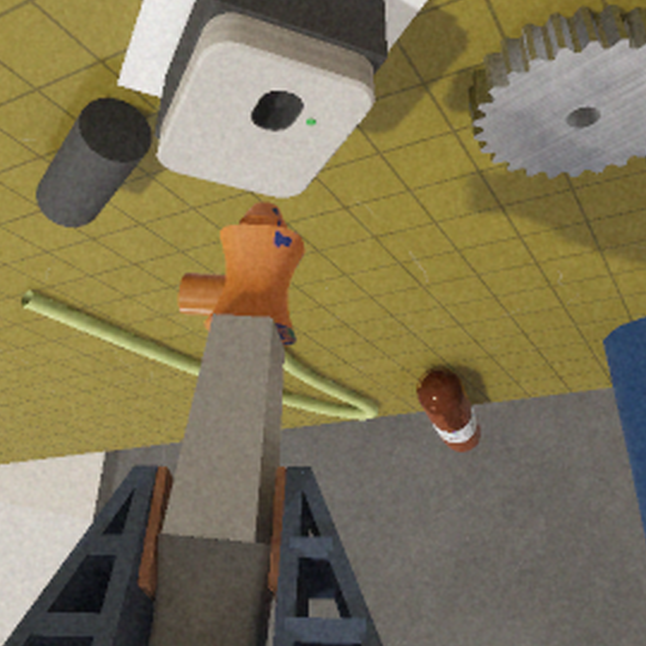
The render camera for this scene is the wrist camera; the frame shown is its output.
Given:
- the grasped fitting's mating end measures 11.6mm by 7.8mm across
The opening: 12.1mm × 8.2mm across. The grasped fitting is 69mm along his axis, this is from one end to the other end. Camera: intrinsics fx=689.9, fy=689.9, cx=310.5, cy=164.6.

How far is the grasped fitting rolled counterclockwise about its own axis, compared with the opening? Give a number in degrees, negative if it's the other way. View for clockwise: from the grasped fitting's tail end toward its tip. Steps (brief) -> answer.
Across its tip, its midline runs from (254, 210) to (280, 211)
Matched to the opening, that would run from (254, 207) to (279, 214)
So it's rolled about 27° counterclockwise
=> 27
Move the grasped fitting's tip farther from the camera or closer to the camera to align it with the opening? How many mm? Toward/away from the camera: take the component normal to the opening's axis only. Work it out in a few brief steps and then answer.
Tip at (267, 210), opening at (276, 111)
Gap along the axis ≈ 25.8 mm
Pushed straight in, it lands at (274, 93)
Its miss has a component of 17.6 px closer to the camera
Scale that way ≈ 3.35 px/mm
Offset = 17.6 / 3.35 = 5.3 mm
=> farther, 5.3 mm
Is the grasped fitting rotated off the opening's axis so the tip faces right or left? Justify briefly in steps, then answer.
Tip at (267, 210)
50 mm back along its center line: (222, 551)
If it were straight, that would be at (245, 550)
The difference has a component of 22.9 px left
At about 7.76 px/mm, that's 22.9 / 7.76 = 3.0 mm
Its tail end leans asin(3.0 / 50) = 3° that way, so its tip points right
=> right
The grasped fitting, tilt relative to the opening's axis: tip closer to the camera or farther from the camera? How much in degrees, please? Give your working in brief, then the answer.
If it were straight, the grasped fitting would be seen about 59° from end-on
It's seen about 65° from end-on
Its tail end leans 65 - 59 = 6° farther from the camera, so its tip points closer to the camera
=> closer, 6°
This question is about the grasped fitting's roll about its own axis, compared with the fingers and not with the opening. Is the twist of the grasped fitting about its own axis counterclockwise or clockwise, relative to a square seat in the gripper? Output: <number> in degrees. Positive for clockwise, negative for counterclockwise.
0
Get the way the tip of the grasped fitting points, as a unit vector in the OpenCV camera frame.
[0.09, -0.87, 0.49]
